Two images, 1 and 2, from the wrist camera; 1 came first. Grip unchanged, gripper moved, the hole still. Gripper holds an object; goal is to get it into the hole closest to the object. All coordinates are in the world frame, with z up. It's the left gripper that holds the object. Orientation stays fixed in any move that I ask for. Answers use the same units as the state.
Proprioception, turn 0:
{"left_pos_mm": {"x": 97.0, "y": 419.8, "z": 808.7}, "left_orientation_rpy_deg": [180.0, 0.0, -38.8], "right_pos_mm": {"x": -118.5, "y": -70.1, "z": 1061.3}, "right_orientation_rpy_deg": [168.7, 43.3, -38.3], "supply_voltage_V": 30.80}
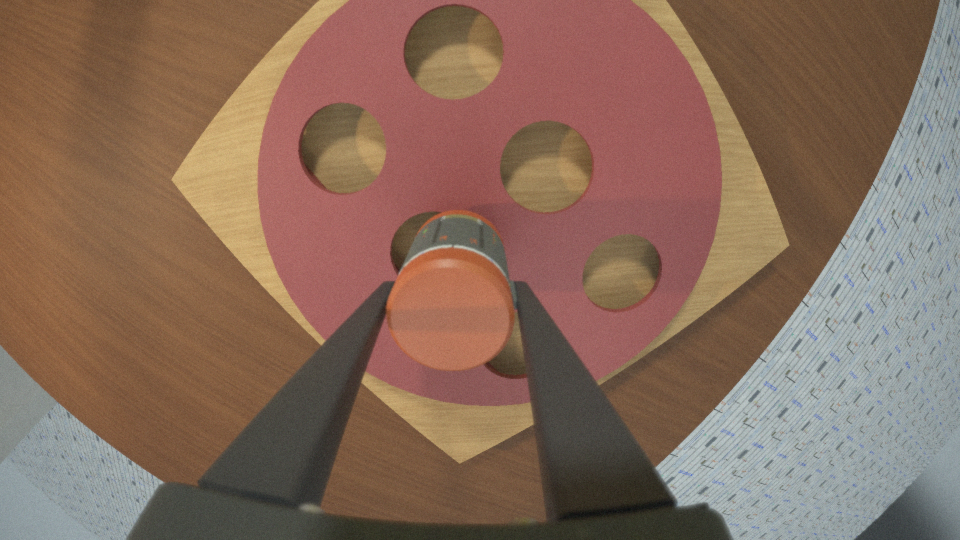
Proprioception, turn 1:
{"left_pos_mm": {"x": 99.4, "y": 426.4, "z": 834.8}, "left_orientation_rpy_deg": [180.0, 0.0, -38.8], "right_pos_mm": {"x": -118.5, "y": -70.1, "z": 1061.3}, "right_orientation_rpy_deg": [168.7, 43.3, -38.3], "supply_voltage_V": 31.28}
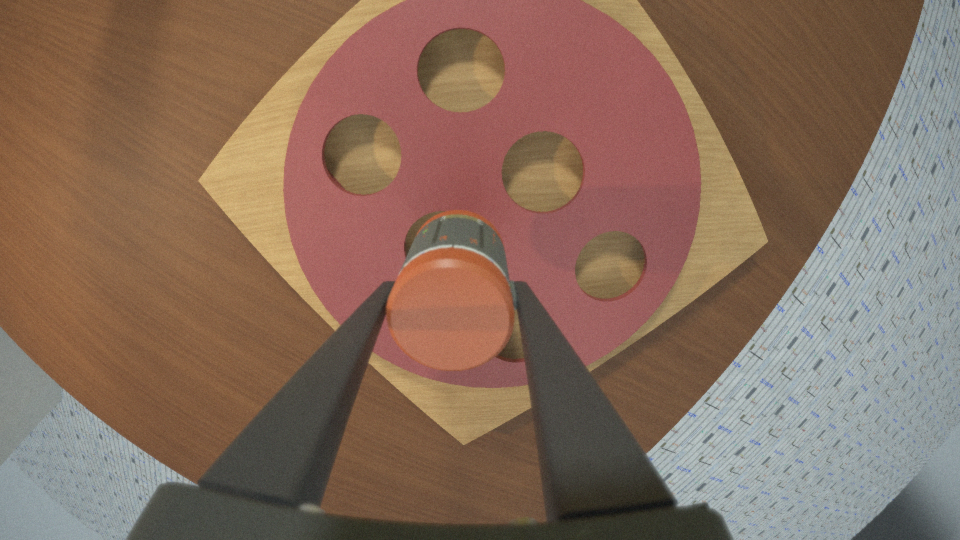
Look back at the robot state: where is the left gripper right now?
{"x": 99.4, "y": 426.4, "z": 834.8}
